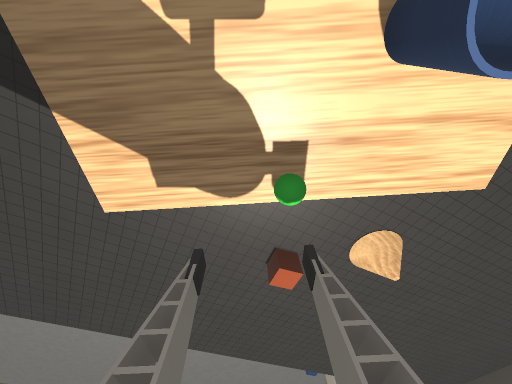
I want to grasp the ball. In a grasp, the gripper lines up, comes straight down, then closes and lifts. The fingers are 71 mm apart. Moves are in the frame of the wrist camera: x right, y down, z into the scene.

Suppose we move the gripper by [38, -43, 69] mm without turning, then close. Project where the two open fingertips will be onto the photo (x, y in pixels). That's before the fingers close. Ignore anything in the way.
[256, 196] and [322, 194]

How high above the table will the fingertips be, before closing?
20 mm

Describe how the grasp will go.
It's held firmly, and lifts cleanly.

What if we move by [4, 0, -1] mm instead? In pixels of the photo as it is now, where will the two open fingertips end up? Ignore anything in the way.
[210, 257] and [308, 253]

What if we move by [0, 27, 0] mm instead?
[204, 295] and [302, 291]

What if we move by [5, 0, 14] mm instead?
[215, 251] and [304, 248]

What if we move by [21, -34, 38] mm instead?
[239, 206] and [316, 204]
